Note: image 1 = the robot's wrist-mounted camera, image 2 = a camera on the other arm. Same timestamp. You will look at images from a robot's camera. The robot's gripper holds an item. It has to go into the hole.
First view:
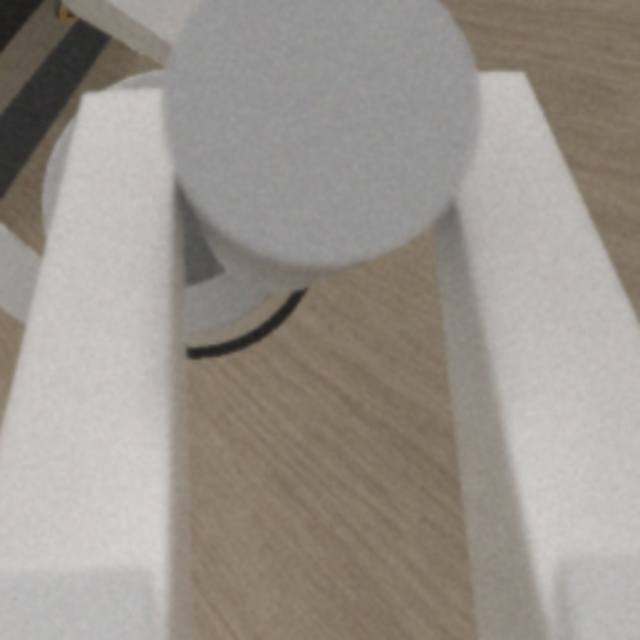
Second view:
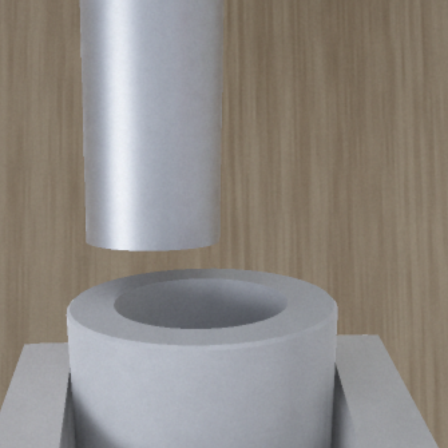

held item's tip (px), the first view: [279, 216]
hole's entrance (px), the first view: [175, 199]
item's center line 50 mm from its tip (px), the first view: [293, 177]
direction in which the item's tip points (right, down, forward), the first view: [0.05, 0.11, 0.99]
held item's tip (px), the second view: [152, 240]
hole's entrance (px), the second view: [200, 301]
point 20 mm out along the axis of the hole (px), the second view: [198, 130]
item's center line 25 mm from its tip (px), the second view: [151, 37]
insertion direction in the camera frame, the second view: [0.04, 0.93, 0.35]
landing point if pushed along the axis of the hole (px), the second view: [153, 277]
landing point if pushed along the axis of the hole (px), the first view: [280, 221]
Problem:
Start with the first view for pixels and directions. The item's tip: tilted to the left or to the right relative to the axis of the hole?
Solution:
left
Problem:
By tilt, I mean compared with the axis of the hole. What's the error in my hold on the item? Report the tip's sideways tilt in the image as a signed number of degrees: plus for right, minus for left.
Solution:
-2°
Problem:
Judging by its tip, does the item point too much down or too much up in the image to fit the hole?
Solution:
up
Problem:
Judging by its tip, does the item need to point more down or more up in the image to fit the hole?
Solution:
down
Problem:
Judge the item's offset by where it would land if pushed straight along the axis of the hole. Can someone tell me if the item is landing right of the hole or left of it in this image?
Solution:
It's landing right of it.
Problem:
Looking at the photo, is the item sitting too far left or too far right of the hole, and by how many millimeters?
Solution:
Too far right, 12 mm
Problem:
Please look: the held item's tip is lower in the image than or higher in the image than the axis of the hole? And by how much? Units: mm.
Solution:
lower, 3 mm
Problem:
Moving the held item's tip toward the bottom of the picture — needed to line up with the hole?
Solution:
no
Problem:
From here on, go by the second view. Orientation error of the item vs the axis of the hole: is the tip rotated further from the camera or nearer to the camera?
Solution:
nearer
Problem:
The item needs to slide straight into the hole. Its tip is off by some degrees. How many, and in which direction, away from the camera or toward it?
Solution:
4 degrees, toward the camera.
